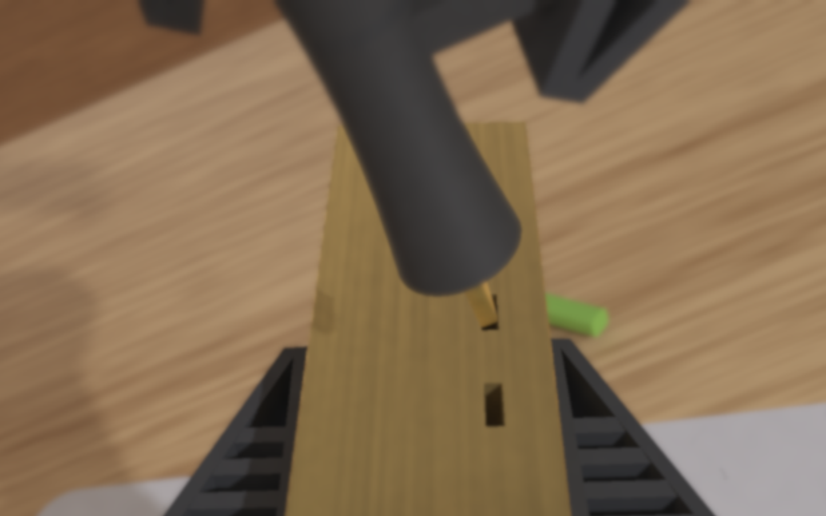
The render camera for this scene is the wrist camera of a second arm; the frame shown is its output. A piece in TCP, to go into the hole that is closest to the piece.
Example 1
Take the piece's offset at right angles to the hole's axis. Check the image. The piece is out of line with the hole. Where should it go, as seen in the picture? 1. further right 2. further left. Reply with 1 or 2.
1
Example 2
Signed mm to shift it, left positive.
-1.1 mm
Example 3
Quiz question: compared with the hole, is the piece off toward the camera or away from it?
Toward it
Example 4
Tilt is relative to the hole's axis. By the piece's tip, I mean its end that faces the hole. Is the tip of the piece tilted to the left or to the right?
The tip is tilted to the right.
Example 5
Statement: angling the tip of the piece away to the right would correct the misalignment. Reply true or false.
false
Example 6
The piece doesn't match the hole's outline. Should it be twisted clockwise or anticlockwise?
clockwise
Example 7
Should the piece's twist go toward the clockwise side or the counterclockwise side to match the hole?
clockwise
